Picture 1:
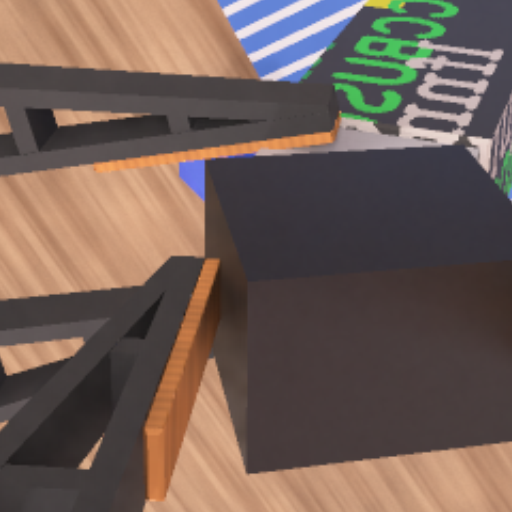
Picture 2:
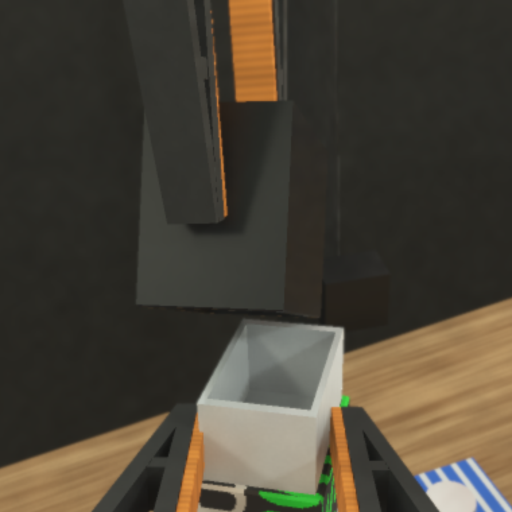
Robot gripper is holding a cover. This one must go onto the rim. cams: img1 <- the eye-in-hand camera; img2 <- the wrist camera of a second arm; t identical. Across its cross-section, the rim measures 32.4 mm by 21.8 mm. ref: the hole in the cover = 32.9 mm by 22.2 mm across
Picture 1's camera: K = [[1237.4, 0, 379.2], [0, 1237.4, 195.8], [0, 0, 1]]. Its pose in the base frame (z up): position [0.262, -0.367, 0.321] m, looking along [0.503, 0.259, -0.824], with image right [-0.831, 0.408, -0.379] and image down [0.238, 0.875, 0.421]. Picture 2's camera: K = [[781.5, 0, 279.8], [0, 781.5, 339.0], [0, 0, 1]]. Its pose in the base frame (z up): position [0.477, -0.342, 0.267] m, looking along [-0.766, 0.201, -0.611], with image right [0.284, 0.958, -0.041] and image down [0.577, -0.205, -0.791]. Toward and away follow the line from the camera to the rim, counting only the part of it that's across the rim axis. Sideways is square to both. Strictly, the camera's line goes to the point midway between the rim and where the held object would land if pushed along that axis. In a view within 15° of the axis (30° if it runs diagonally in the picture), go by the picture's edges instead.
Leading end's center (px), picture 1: (333,234)
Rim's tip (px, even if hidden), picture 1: (348,245)
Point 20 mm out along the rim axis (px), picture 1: (308,314)
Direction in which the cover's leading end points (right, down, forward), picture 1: [-0.26, -0.42, 0.87]
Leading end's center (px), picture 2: (237,312)
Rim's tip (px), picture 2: (275,363)
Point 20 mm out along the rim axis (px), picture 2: (273,269)
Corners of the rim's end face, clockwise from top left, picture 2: (243,318), (343,328), (316,417), (196,403)
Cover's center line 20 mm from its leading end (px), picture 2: (242,207)
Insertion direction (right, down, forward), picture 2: [0.02, 0.86, 0.50]
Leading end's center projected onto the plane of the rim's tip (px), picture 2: (239,357)
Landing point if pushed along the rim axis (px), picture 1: (353,203)
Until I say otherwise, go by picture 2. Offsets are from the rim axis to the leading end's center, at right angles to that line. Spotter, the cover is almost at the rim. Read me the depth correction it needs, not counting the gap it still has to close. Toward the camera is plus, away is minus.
+2.4 mm
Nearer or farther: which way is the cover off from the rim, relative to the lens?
Farther
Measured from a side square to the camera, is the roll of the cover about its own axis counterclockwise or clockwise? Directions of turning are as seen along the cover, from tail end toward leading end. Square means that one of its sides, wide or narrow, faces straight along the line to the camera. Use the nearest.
Clockwise
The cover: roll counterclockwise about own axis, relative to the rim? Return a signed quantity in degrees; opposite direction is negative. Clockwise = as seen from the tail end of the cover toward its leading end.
0
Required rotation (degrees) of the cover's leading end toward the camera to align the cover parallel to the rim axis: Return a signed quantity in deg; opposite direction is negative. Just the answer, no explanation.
-29
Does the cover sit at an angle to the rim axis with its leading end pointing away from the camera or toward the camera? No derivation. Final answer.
Toward
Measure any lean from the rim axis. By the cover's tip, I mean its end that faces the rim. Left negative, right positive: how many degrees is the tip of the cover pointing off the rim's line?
-5°
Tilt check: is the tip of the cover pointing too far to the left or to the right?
left
